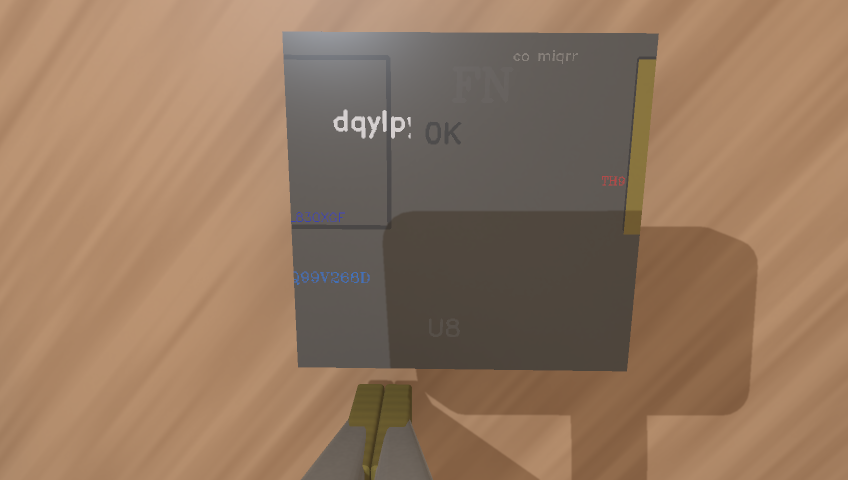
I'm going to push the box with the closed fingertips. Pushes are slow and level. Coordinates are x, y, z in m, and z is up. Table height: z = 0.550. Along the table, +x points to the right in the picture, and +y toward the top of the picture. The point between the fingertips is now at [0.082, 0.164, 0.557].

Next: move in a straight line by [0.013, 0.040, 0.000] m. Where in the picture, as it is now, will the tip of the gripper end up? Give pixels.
[442, 250]

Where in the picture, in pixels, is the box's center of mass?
[462, 203]

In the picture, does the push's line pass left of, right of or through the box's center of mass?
Through it

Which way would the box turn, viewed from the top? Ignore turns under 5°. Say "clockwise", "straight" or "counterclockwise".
straight

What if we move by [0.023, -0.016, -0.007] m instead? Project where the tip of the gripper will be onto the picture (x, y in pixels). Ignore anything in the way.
[483, 467]
